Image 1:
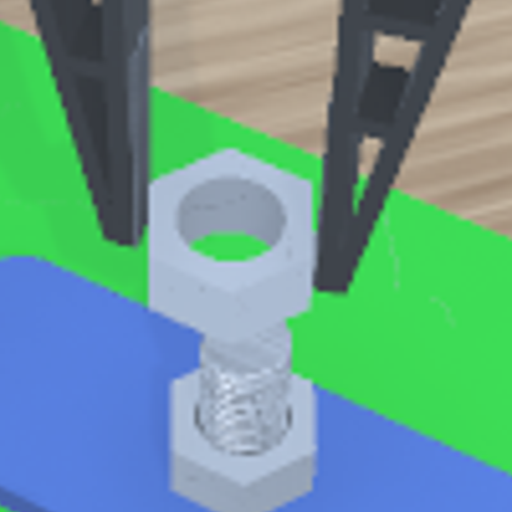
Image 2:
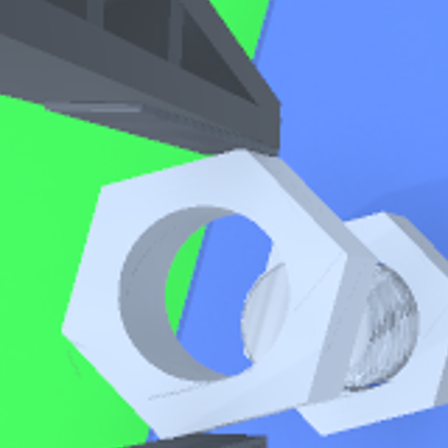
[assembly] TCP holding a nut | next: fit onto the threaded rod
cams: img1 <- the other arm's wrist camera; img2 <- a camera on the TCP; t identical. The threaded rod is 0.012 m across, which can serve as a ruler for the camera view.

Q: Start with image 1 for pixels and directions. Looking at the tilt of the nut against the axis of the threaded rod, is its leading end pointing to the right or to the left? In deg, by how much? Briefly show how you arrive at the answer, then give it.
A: Leading end at (228, 273)
10 mm back along its center line: (230, 219)
If it were straight, that would be at (230, 219)
The difference has a component of 0.0 px to the right
At about 8.55 px/mm, that's 0.0 / 8.55 = 0.0 mm
Its rear end leans asin(0.0 / 10) = 0° that way
=> 0 degrees
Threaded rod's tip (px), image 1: (246, 339)
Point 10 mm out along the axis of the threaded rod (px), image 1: (249, 290)
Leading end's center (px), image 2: (244, 295)
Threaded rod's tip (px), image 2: (305, 325)
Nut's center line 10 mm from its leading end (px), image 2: (204, 293)
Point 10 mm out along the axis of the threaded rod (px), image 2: (272, 325)
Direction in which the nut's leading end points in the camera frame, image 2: [0.10, 0.04, 0.99]
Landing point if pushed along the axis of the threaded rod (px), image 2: (292, 296)
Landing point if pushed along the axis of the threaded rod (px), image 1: (226, 342)
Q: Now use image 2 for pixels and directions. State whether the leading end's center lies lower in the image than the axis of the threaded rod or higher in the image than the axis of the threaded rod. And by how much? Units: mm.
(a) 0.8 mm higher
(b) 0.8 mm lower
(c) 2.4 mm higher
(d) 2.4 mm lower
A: c
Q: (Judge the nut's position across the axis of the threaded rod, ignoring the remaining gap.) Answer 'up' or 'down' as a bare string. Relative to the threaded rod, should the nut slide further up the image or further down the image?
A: down
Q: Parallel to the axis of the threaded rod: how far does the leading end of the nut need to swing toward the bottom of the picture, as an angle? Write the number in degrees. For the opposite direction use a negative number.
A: 0
